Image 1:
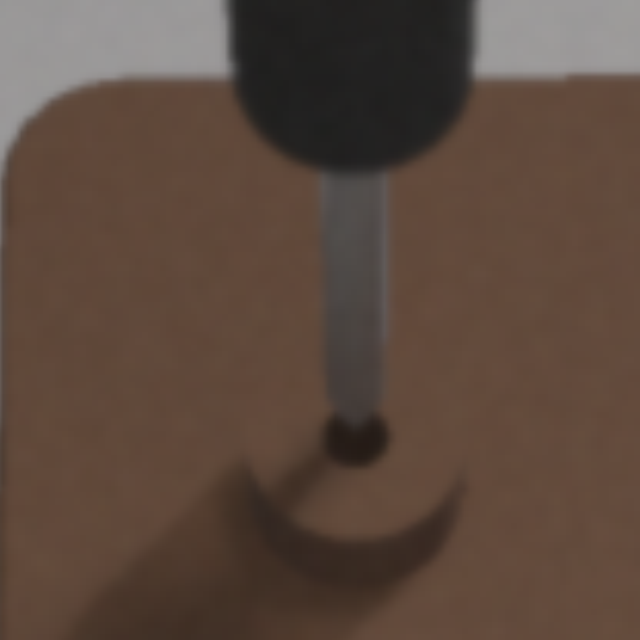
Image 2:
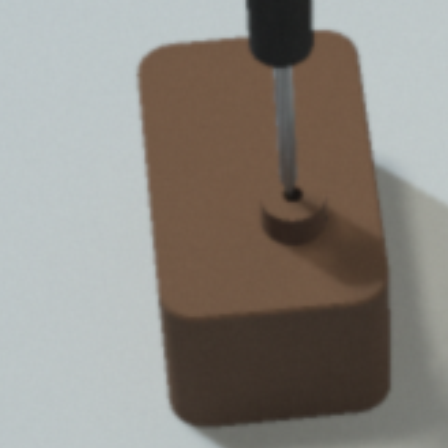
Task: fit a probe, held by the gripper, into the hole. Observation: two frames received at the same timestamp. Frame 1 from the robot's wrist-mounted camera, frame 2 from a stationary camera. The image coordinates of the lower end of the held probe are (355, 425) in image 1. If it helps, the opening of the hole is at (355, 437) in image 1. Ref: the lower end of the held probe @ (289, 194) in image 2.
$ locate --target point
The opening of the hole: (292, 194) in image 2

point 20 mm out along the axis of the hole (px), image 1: (353, 243)
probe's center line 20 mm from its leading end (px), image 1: (353, 230)
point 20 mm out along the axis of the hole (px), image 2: (288, 108)
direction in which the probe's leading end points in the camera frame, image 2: [0.02, 0.59, 0.80]
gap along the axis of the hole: 0.2 mm
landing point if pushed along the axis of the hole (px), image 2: (289, 194)
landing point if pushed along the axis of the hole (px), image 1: (355, 426)

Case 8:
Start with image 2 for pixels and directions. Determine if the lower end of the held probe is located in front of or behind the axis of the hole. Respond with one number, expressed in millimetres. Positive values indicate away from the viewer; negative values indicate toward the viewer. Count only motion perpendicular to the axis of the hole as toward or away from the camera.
0.0

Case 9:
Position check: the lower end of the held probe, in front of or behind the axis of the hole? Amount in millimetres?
0.0 mm
